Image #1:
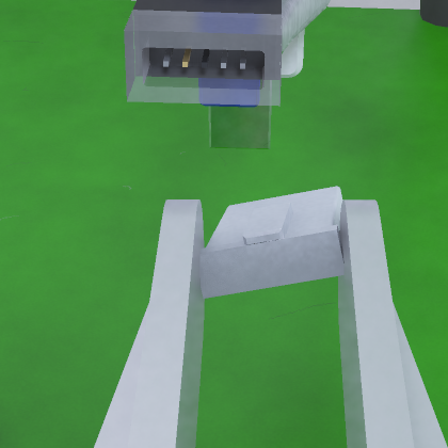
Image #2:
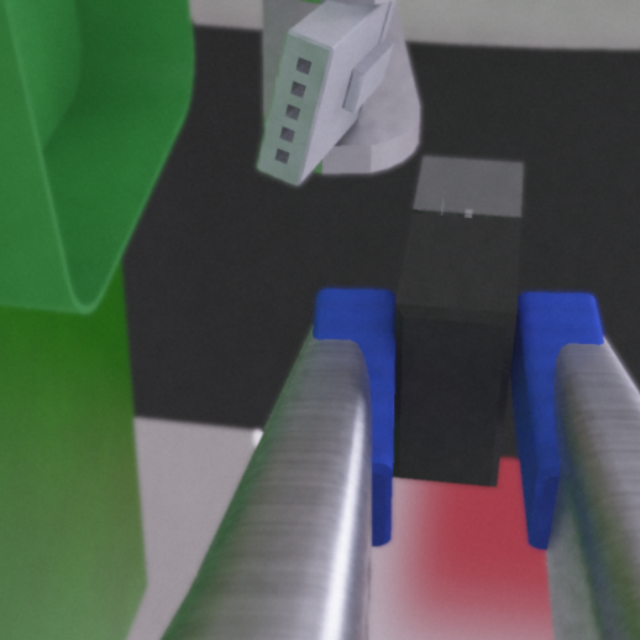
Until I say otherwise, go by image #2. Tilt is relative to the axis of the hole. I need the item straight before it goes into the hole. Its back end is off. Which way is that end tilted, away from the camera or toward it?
Away from the camera.

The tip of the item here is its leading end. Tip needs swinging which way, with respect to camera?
Away from the camera.

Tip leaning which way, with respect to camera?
Toward the camera.

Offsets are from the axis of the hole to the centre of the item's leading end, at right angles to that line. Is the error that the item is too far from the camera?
No

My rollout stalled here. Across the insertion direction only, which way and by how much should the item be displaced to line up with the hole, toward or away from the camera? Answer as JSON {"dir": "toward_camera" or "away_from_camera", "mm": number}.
{"dir": "away_from_camera", "mm": 7.5}

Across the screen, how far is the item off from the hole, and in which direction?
20.2 mm to the left

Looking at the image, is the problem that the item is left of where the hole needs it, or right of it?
It's left of it.

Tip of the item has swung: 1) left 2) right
1
